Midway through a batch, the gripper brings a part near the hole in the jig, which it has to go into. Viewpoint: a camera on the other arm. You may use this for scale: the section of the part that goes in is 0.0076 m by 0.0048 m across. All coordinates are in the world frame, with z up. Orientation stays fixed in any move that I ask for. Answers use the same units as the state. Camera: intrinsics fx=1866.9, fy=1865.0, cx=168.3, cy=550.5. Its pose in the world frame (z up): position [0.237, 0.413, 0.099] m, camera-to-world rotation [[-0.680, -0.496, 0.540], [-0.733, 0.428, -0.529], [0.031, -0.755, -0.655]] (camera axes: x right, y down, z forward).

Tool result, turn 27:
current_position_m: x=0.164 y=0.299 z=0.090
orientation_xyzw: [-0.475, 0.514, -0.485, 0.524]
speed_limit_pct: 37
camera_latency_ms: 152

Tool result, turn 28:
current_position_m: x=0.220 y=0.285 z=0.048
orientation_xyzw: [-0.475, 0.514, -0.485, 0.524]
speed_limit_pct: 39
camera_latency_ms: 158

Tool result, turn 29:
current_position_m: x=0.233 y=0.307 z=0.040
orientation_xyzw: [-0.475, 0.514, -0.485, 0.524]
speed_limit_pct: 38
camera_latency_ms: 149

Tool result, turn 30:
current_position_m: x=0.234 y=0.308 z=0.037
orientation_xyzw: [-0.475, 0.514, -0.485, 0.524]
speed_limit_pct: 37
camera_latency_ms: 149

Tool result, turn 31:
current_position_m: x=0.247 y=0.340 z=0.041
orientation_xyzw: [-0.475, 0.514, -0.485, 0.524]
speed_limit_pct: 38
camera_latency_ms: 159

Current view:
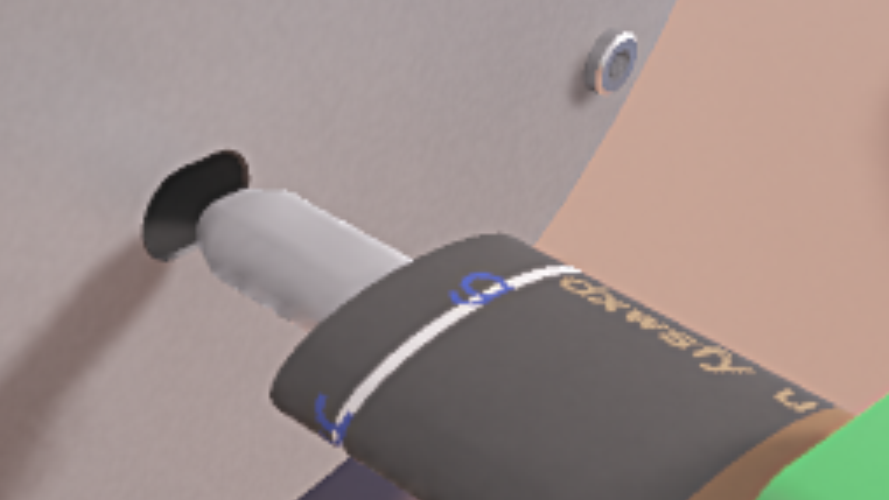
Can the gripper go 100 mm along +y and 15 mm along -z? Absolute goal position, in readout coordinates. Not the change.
x=0.247 y=0.440 z=0.026
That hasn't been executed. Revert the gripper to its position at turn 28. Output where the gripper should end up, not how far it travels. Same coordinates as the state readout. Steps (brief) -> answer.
Now at x=0.247 y=0.340 z=0.041
Move by x=-0.027 y=-0.055 z=0.007
x: 0.247 - 0.027 = 0.220
y: 0.340 - 0.055 = 0.285
z: 0.041 + 0.007 = 0.048
So: x=0.220 y=0.285 z=0.048
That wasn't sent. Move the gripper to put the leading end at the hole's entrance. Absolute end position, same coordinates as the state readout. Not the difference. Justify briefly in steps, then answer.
Now at x=0.247 y=0.340 z=0.041
Move by x=0.003 y=0.000 z=0.000
x: 0.247 + 0.003 = 0.250
y: 0.340 + 0.000 = 0.340
z: 0.041 + 0.000 = 0.041
So: x=0.250 y=0.340 z=0.041
